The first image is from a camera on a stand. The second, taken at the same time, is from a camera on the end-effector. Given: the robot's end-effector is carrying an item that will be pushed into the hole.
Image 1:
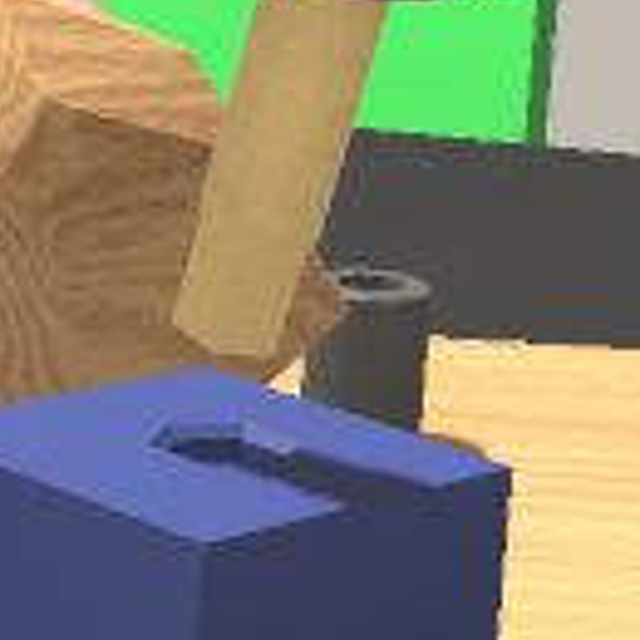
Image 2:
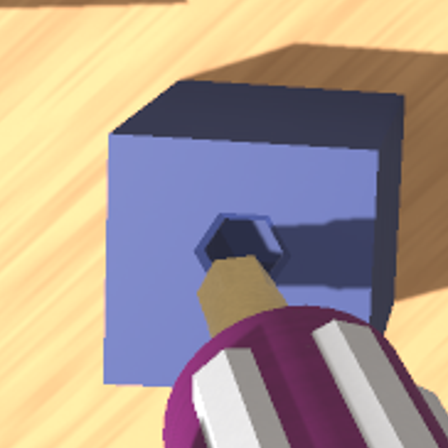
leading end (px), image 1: (227,331)
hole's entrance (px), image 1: (225,443)
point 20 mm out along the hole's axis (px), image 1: (244,188)
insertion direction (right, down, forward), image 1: [-0.08, 0.99, 0.14]
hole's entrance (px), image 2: (242,253)
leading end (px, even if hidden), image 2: (235,286)
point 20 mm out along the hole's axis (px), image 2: (211,300)
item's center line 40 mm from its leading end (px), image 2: (296,431)
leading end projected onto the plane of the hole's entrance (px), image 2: (248,265)
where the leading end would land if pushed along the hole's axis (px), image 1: (218,449)
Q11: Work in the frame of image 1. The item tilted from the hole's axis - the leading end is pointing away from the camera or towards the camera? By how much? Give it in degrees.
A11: away, 17°
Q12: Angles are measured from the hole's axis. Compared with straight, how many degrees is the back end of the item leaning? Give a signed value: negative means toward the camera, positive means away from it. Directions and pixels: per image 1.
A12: -17°
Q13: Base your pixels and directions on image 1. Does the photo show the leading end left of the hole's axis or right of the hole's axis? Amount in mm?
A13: left, 0.5 mm
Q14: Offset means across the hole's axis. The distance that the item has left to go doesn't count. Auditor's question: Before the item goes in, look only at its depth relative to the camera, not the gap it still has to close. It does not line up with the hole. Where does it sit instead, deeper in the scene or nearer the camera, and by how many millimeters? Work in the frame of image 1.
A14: Nearer the camera, 1.7 mm
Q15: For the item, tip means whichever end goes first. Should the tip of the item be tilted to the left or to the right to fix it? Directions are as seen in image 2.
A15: The tip should be tilted to the right.
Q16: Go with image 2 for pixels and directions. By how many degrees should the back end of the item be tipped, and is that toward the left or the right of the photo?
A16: 19°, toward the left.
